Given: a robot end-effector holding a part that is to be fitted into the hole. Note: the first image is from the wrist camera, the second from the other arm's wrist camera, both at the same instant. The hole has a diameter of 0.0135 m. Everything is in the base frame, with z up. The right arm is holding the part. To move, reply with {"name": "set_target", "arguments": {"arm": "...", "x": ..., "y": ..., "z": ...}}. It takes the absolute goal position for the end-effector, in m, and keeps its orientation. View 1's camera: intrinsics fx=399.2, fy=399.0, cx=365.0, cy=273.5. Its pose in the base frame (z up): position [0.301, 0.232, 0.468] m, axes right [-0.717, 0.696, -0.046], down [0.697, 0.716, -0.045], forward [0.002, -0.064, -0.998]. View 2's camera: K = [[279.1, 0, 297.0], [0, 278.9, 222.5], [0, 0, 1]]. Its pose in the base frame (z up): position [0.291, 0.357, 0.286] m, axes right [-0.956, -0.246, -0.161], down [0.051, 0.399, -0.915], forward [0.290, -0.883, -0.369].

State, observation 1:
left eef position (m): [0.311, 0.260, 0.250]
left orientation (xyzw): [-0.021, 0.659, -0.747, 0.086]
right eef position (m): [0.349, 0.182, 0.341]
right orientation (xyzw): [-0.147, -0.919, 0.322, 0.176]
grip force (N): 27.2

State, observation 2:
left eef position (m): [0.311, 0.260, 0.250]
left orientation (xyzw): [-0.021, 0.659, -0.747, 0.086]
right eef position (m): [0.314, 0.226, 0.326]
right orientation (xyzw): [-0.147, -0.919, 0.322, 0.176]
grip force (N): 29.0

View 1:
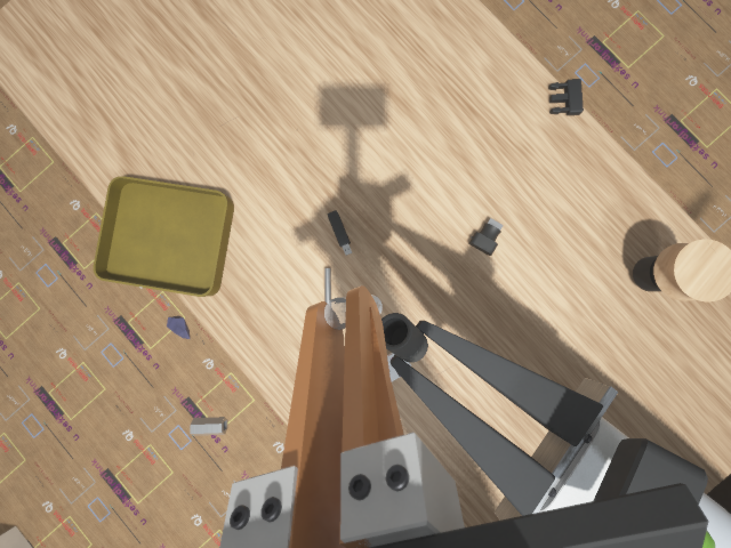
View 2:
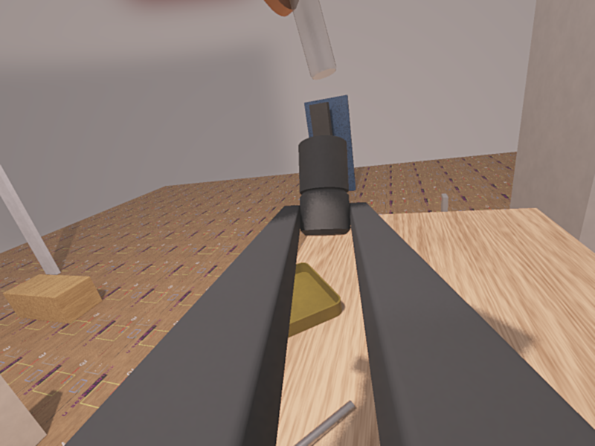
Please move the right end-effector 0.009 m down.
{"name": "set_target", "arguments": {"arm": "right", "x": 0.314, "y": 0.226, "z": 0.317}}

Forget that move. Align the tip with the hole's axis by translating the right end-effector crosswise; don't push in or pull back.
{"name": "set_target", "arguments": {"arm": "right", "x": 0.315, "y": 0.228, "z": 0.327}}

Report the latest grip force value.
29.0 N
